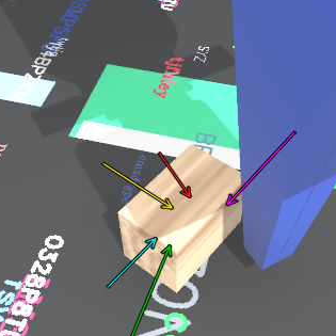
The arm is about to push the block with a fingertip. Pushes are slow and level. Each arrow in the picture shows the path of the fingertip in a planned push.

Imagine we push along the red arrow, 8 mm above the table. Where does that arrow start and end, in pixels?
From (159, 153) to (189, 196)

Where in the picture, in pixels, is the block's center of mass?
(184, 217)

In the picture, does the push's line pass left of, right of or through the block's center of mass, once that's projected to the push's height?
Right of it

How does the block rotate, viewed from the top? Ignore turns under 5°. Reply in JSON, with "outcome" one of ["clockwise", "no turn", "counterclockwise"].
{"outcome": "clockwise"}
